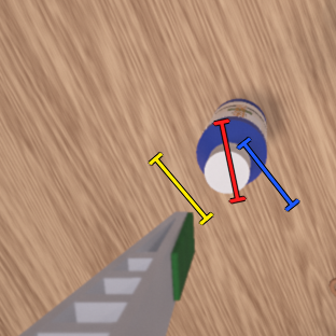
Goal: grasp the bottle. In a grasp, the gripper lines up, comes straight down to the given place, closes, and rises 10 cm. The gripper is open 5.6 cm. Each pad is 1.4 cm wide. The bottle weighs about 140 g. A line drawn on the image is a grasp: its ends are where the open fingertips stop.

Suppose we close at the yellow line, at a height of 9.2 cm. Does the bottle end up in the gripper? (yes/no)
no
